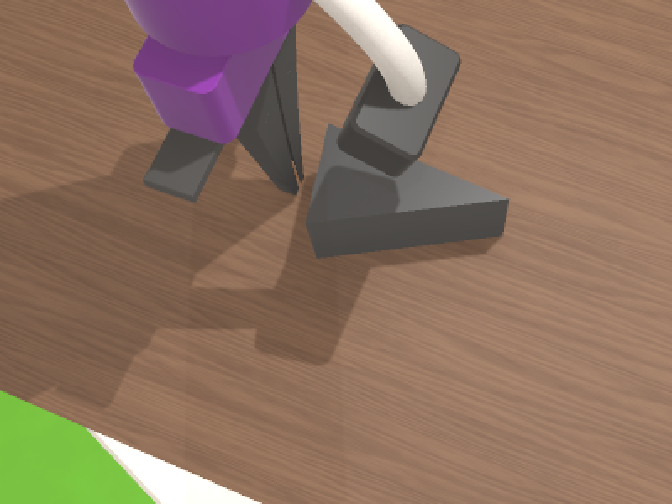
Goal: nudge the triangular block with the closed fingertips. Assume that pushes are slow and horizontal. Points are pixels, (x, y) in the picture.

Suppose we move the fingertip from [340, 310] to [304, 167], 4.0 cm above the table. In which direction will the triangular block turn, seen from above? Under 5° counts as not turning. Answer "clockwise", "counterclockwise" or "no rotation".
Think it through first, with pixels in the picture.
In the picture, it goes mostly up.
The center of mass is at [383, 200]. Projected to the push's height, it's at [381, 185].
The push's line passes left of the center of mass.
Pushing up, left of the center of mass, turns it clockwise.
Answer: clockwise
